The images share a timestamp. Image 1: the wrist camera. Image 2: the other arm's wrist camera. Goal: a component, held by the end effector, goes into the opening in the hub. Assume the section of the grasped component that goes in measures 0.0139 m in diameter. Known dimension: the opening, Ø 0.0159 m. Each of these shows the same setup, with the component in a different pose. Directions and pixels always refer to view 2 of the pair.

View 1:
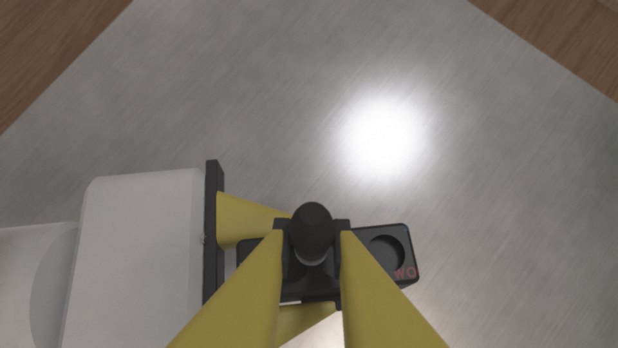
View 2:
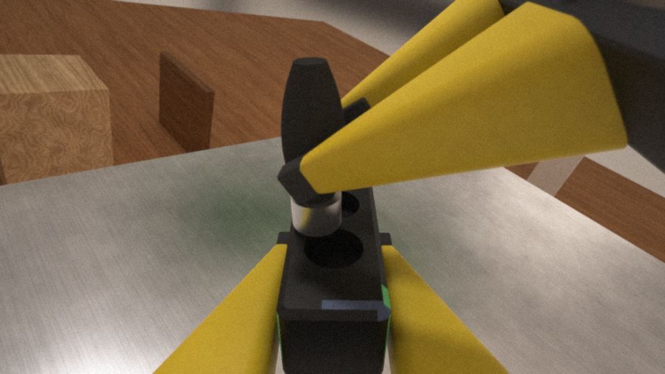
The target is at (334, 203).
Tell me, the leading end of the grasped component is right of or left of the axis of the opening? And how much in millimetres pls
Left, 5.0 mm

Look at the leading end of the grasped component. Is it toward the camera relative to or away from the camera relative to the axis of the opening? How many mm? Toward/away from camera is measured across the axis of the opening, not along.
Toward, 10.5 mm

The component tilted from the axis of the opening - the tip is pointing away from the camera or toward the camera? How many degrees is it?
0 deg

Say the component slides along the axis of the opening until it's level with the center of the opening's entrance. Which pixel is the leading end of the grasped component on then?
(317, 224)

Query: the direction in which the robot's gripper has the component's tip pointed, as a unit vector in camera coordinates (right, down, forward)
[0.01, 0.85, 0.52]

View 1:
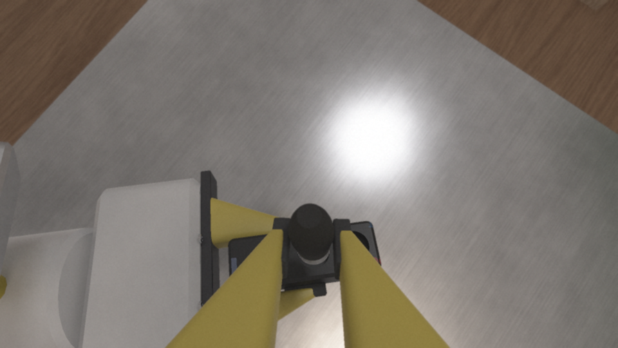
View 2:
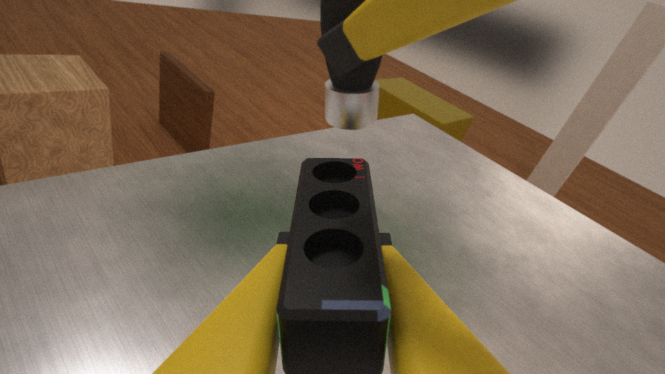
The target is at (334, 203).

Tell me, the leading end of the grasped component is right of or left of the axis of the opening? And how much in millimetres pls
Right, 4.3 mm

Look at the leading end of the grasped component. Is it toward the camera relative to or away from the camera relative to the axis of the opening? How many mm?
Toward, 0.8 mm

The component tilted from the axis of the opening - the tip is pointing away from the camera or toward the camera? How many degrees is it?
Away, 2 deg

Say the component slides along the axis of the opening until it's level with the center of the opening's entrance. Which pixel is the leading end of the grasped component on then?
(347, 205)

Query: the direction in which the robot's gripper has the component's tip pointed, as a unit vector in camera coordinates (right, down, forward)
[-0.01, 0.83, 0.56]
